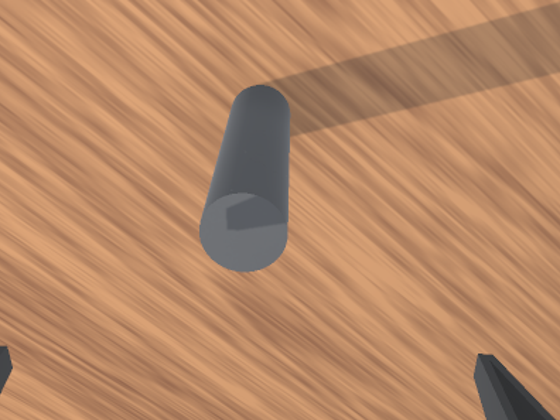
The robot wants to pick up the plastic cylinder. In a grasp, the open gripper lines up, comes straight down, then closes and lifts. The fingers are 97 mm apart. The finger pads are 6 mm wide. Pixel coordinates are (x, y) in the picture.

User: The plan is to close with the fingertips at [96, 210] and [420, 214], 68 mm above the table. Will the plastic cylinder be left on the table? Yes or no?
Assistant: No
